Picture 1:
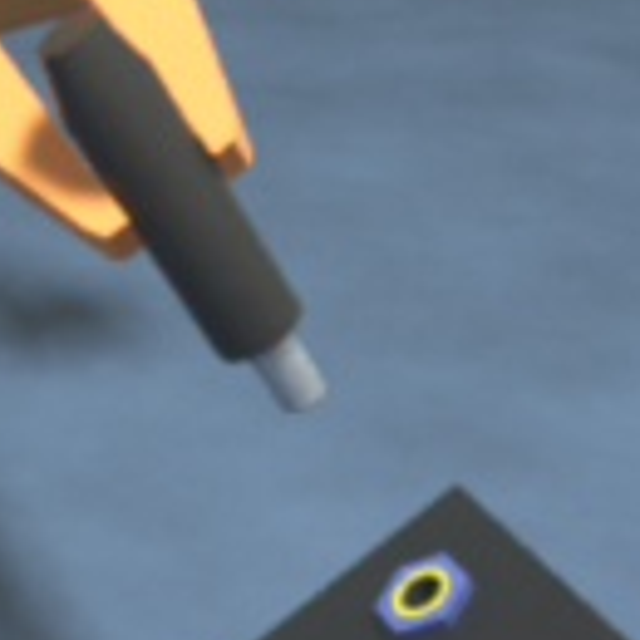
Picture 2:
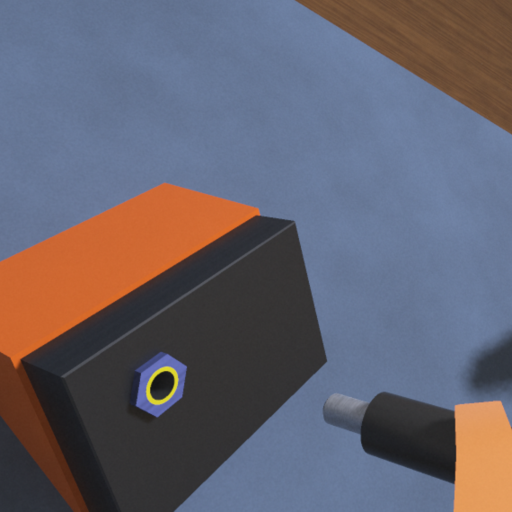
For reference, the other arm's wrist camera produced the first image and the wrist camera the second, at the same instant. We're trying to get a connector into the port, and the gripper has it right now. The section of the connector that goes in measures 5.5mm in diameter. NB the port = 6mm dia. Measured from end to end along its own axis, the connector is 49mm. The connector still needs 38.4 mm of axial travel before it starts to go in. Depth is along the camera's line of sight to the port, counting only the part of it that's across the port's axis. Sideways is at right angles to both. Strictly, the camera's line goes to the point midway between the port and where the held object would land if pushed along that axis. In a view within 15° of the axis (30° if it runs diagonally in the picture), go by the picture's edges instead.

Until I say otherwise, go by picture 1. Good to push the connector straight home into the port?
No. Move the connector 1.7 mm to the left and 7.6 mm away from the viewer. Then push it straight in.
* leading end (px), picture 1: [305, 400]
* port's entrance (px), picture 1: [421, 592]
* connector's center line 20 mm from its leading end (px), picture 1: [217, 264]
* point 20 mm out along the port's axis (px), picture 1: [347, 487]
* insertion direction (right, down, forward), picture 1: [0.52, 0.60, 0.61]
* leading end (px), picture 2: [329, 407]
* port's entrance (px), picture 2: [162, 385]
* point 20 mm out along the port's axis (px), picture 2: [229, 411]
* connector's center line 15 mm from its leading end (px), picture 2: [397, 428]
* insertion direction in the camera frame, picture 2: [-0.84, -0.09, 0.53]
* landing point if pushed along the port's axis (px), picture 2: [190, 359]
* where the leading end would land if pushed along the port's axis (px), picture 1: [454, 617]
